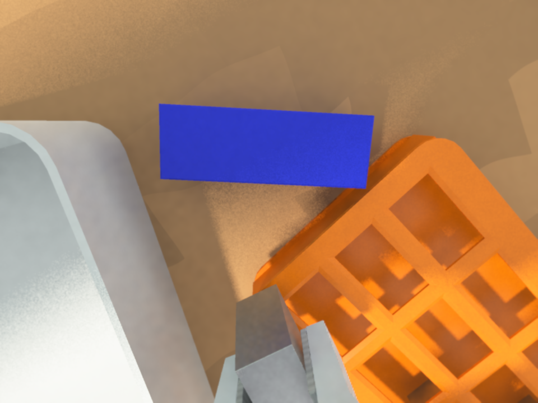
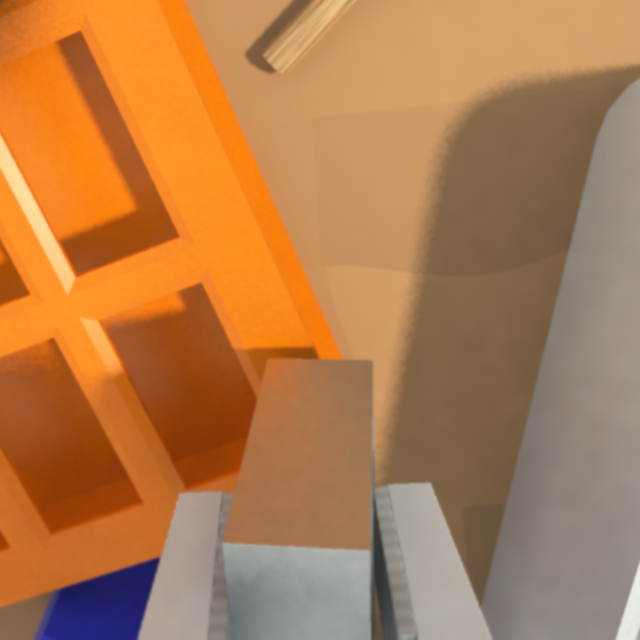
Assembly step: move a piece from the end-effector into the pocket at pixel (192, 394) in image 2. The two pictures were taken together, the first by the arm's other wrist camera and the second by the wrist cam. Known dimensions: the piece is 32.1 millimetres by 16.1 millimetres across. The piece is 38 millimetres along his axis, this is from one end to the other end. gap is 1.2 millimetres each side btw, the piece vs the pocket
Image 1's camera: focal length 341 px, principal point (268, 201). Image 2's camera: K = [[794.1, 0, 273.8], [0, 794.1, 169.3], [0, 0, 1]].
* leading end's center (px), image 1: (274, 329)
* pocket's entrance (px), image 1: (331, 317)
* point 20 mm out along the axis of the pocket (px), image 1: (344, 351)
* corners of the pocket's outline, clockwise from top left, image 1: (283, 304), (318, 272), (378, 329), (343, 359)
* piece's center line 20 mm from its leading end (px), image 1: (280, 363)
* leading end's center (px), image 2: (323, 447)
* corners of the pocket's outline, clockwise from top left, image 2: (96, 323), (200, 284), (285, 461), (185, 494)
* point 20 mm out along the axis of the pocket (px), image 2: (171, 473)
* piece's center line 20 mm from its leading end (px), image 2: (313, 541)
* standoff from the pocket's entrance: 4 mm
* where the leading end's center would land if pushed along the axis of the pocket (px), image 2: (323, 432)
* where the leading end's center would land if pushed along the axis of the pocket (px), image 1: (273, 322)

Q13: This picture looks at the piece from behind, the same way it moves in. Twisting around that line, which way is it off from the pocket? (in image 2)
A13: Clockwise.

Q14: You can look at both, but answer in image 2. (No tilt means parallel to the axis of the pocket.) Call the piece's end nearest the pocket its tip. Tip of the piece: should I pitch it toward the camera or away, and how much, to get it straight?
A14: Away, 2°

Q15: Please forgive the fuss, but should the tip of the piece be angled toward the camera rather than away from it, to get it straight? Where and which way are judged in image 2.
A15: No

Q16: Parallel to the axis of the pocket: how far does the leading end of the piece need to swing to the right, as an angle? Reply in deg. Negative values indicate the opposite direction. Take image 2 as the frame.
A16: -4

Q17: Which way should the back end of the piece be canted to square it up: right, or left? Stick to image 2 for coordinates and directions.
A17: It should be canted right.

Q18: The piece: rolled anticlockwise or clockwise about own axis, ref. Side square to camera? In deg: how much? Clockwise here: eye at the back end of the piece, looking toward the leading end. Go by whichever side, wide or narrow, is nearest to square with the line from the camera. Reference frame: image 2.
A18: 7 degrees anticlockwise

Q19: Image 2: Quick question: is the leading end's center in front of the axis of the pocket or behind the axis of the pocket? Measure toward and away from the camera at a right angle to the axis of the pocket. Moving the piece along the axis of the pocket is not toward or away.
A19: behind

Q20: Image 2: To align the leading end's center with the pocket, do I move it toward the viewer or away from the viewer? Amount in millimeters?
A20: 4 mm toward
